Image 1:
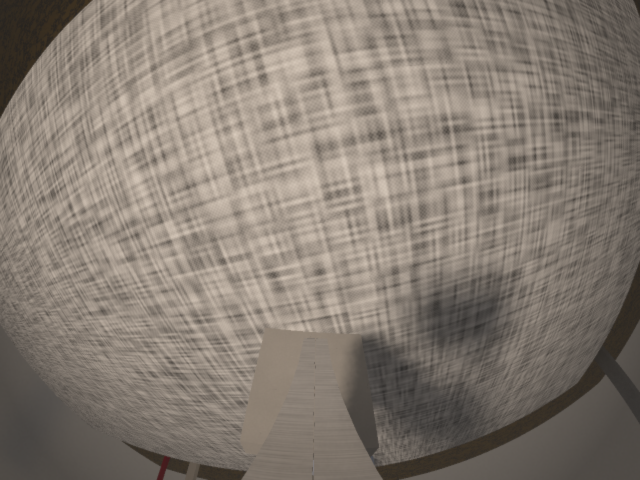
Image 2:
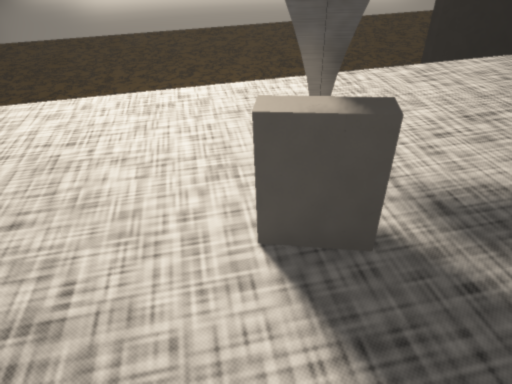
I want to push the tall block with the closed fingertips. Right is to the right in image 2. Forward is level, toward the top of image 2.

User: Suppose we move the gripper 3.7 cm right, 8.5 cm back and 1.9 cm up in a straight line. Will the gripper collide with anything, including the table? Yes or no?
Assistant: Yes
